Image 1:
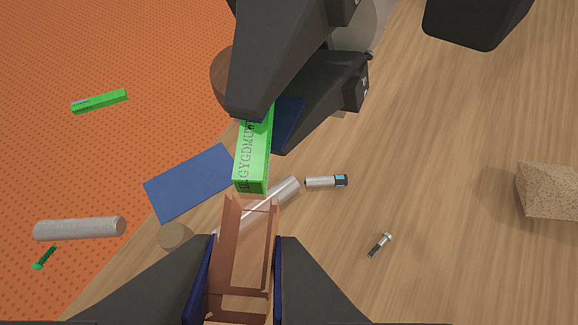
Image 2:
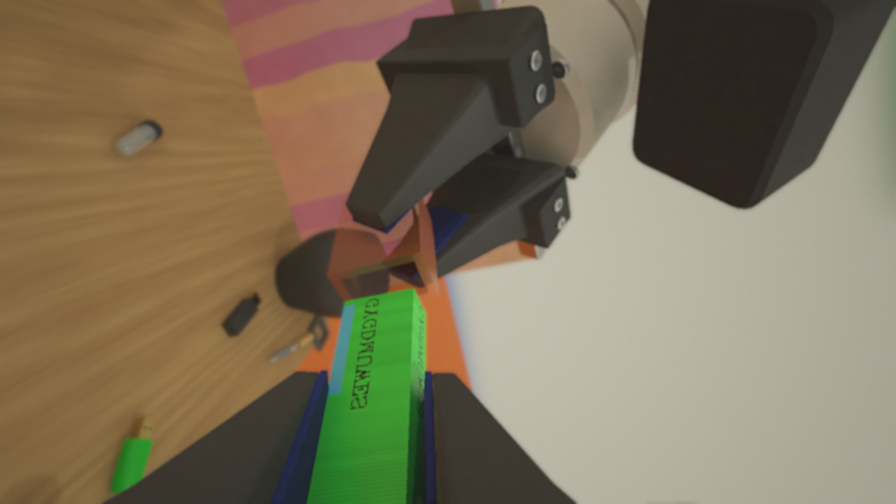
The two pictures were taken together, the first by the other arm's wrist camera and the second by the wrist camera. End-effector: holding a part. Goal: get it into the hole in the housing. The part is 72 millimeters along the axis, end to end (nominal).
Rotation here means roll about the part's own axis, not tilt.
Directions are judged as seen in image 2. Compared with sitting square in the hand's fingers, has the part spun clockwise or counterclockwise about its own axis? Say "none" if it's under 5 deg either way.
counterclockwise
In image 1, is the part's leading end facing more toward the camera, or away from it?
toward
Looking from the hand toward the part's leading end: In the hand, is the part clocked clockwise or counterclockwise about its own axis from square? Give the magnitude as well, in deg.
19 deg counterclockwise
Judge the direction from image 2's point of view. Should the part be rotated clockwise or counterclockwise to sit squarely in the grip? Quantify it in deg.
19 deg clockwise
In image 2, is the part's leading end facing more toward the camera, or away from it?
away
